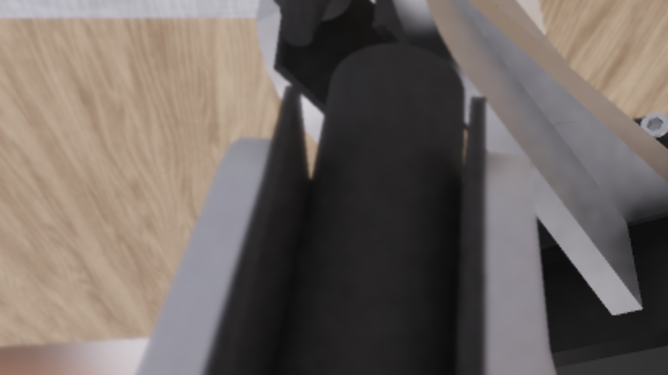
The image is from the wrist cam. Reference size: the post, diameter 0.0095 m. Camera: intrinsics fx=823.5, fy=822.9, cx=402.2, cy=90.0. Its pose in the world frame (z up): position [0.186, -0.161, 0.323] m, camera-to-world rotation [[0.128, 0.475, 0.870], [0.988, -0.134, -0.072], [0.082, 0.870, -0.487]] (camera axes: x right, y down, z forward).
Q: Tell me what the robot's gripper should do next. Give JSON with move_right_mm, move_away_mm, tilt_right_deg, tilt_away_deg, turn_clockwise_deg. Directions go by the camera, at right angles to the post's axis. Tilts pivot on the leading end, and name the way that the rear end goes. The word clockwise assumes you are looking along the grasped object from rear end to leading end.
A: {"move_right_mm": -10.2, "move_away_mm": -4.9, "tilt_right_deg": 0, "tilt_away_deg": 0, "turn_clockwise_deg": 0}

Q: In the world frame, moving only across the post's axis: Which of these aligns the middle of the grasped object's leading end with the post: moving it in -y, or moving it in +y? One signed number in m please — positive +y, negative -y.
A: -0.008

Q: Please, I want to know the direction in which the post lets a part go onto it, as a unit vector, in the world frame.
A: [0.30, 0.12, -0.95]

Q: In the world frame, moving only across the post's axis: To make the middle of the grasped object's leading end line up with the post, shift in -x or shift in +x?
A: -x

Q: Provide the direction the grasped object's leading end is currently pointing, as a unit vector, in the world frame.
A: [0.30, 0.12, -0.95]

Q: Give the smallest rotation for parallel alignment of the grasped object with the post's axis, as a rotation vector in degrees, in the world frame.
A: [0, 0, 0]

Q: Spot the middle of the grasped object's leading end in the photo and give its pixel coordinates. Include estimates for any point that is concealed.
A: (397,92)

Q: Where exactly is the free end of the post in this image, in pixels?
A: (297,34)

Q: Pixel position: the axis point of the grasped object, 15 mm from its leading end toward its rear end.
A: (383,217)

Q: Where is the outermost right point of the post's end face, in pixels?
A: (313,37)

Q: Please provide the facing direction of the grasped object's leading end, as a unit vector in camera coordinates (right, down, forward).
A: [0.08, -0.69, 0.72]

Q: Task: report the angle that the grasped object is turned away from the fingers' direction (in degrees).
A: 0

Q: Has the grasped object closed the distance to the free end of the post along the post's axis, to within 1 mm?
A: Yes

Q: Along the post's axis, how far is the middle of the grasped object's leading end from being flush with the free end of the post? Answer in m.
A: 0.000 m

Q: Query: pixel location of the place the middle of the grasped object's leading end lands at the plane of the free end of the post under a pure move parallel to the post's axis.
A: (397,91)

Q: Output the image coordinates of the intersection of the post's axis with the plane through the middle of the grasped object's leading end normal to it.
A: (297,35)
